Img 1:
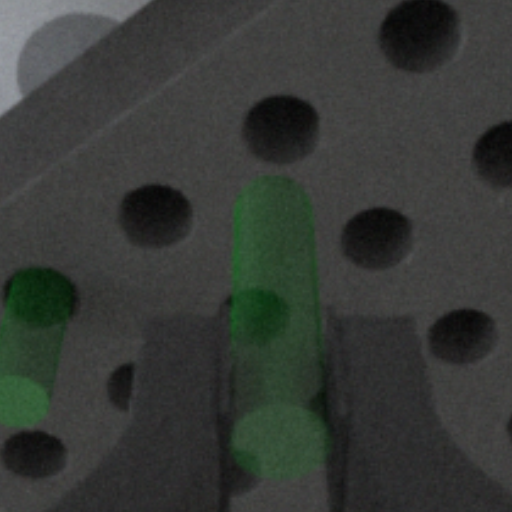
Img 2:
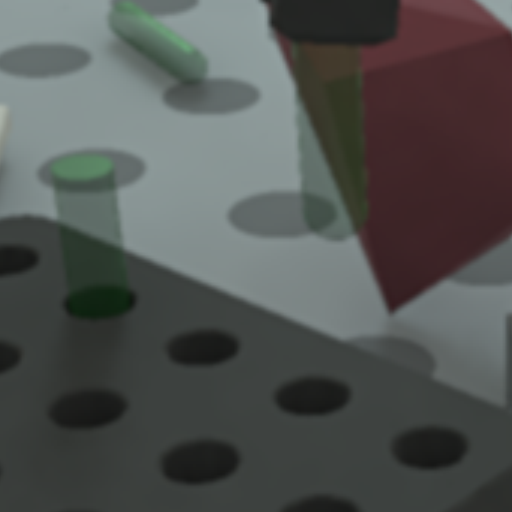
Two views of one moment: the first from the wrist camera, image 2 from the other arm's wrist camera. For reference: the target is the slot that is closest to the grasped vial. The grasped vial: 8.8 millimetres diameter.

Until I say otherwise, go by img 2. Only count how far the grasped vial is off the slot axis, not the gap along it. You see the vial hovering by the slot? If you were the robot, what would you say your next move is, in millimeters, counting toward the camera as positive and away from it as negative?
+2.4 mm
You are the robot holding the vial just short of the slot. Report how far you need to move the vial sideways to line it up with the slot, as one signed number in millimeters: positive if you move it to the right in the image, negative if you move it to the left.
-4.7 mm
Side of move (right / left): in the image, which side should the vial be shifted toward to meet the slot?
Left
